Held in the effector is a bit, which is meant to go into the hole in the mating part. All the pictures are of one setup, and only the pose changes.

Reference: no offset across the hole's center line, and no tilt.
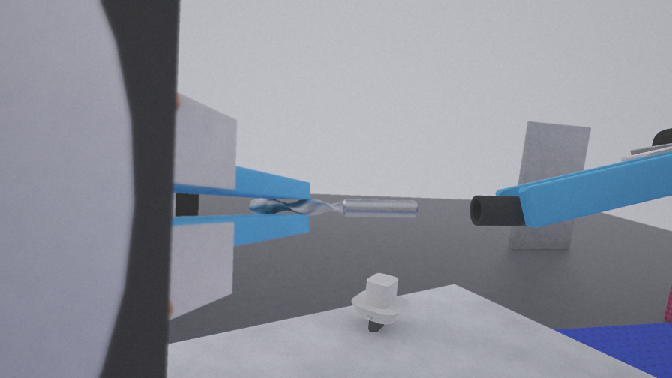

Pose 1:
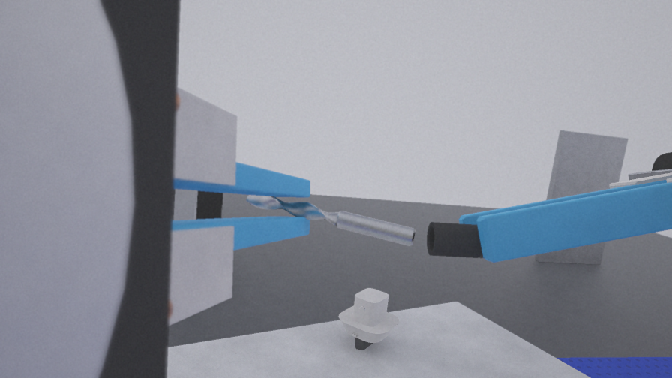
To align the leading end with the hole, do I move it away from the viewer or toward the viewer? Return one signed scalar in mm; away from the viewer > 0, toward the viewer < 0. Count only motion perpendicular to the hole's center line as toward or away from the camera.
-2.0
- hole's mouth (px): (430, 238)
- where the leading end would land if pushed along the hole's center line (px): (429, 238)
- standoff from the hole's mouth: 6.4 mm

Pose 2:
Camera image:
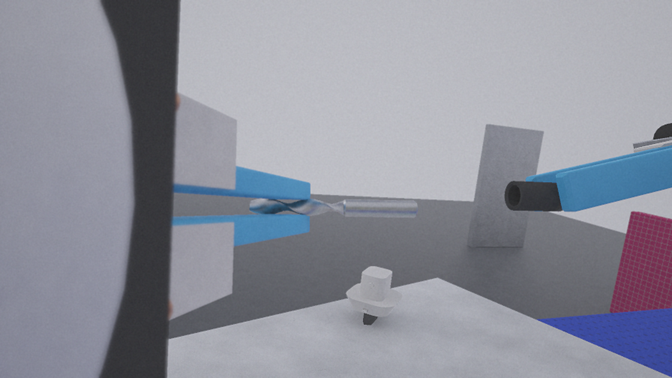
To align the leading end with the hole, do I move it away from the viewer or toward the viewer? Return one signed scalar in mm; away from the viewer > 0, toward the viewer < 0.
-3.5
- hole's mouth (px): (513, 195)
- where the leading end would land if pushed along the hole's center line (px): (508, 211)
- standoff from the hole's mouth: 43.7 mm

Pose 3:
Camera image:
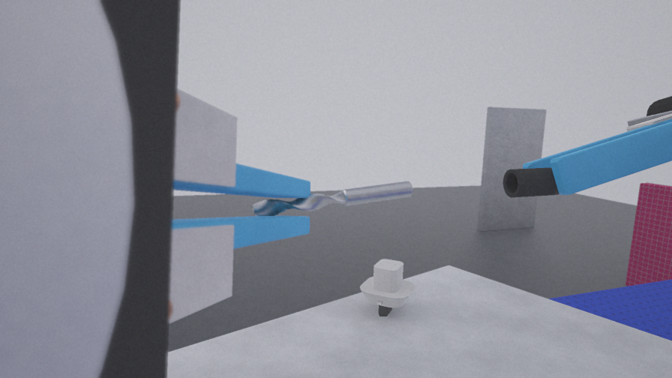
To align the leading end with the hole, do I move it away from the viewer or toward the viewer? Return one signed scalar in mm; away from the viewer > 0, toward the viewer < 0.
-3.4
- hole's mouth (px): (511, 183)
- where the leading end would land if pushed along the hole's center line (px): (506, 183)
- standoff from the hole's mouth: 47.5 mm

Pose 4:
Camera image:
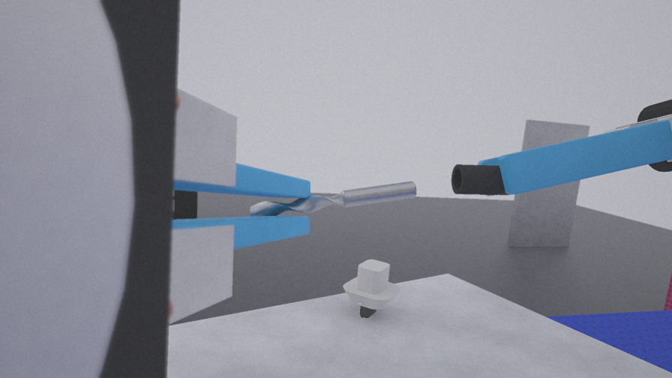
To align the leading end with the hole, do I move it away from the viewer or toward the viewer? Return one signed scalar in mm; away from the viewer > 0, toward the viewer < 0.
1.4
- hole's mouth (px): (456, 179)
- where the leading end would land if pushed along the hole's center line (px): (457, 190)
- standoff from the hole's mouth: 19.1 mm
